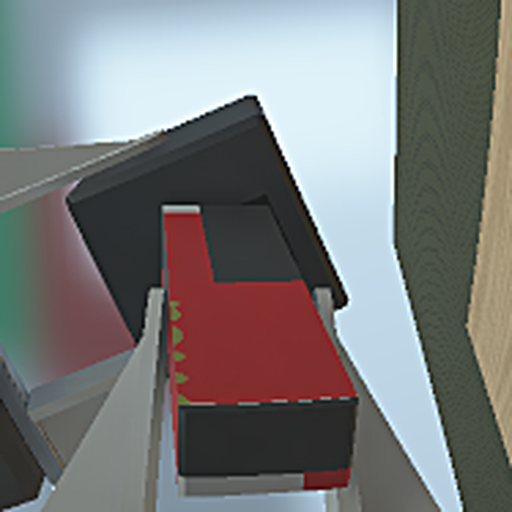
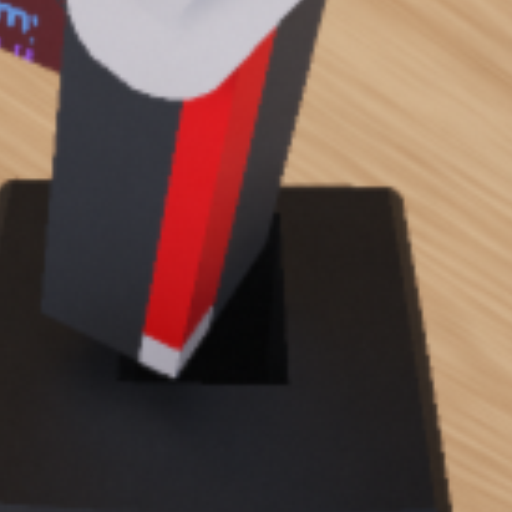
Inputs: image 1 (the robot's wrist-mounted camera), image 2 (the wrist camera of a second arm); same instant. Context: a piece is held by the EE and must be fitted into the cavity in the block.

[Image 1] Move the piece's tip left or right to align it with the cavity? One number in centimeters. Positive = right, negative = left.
0.34
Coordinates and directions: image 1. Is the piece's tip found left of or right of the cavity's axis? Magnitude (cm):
Left, 0.34 cm
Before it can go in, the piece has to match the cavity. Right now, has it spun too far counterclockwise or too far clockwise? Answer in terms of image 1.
clockwise
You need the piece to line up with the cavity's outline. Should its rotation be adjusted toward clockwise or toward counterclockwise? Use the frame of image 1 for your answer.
It should be adjusted toward counterclockwise.
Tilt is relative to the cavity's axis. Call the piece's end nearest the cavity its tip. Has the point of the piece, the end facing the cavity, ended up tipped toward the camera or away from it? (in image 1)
Toward the camera
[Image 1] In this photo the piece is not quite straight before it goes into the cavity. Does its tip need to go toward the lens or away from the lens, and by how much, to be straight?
Away from the lens, 6°
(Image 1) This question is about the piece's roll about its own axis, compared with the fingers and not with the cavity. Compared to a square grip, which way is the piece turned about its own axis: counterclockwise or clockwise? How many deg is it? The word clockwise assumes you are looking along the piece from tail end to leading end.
Clockwise, 2°
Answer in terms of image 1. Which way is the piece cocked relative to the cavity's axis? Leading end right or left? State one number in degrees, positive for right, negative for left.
-5
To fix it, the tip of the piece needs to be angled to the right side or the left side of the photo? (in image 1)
It needs to be angled to the right side.
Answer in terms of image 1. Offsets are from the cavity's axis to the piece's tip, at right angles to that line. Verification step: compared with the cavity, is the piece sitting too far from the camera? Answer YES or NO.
NO
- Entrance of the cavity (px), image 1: [230, 250]
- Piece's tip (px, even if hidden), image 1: [214, 237]
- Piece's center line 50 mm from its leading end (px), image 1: [241, 346]
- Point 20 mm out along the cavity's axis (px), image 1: [231, 278]
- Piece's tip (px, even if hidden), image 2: [157, 282]
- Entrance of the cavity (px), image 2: [204, 292]
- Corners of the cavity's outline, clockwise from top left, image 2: [130, 210], [280, 213], [288, 384], [116, 381]
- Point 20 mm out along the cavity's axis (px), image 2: [207, 161]
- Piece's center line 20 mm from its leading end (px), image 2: [182, 140]
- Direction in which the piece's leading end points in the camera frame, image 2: [-0.14, 0.84, 0.52]
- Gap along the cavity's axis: 0.34 cm
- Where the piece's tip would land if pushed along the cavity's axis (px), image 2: [158, 302]
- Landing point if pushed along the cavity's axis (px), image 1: [215, 233]
